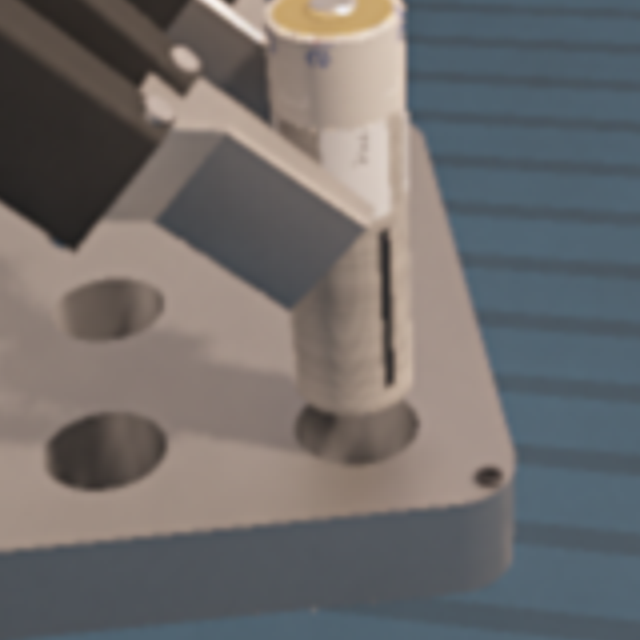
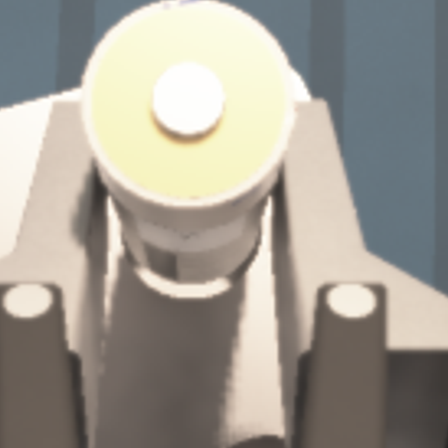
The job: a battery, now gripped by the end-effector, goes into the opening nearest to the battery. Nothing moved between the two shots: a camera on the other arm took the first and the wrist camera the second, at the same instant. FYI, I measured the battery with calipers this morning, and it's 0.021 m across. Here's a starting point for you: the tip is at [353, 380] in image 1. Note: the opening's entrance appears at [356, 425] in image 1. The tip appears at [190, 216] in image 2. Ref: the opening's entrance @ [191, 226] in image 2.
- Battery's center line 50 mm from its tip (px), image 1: [339, 127]
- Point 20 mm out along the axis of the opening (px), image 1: [351, 335]
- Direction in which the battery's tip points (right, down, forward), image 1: [0.06, 0.78, 0.62]
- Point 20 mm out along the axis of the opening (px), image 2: [191, 205]
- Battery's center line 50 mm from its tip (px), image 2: [189, 145]
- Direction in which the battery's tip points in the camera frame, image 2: [0.00, 0.16, 0.99]
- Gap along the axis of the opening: 10 mm
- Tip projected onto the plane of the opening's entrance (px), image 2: [190, 227]
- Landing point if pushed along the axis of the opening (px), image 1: [356, 425]

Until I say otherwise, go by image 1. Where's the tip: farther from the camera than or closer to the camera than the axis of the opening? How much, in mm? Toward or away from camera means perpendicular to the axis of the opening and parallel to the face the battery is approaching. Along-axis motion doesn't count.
0 mm
